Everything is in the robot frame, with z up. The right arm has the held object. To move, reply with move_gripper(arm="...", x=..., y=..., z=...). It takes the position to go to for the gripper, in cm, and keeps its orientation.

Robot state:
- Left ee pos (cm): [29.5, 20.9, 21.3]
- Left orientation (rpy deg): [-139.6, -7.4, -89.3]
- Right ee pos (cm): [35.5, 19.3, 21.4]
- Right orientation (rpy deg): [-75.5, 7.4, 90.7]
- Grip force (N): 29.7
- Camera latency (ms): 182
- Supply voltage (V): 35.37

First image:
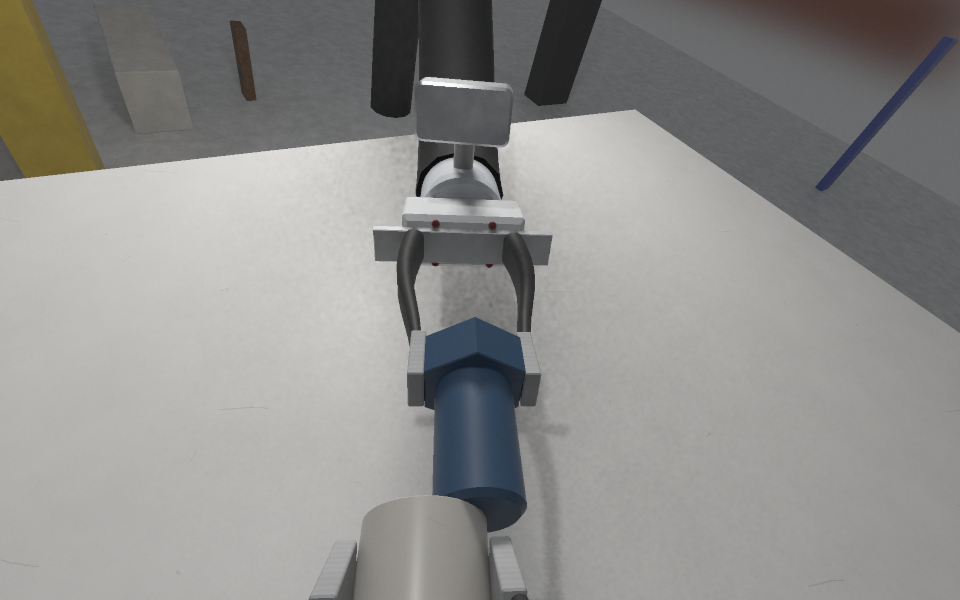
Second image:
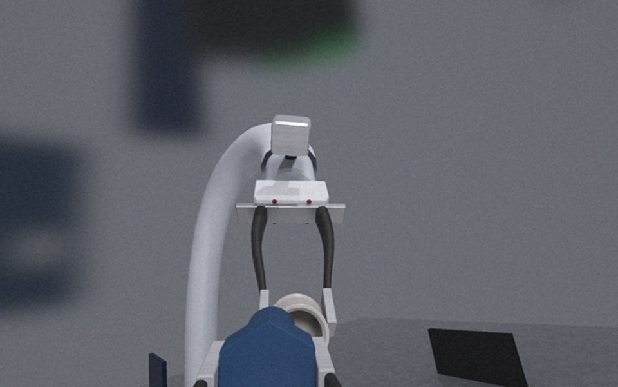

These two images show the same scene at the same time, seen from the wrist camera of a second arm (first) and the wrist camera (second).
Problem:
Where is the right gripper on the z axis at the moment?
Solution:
21.4 cm
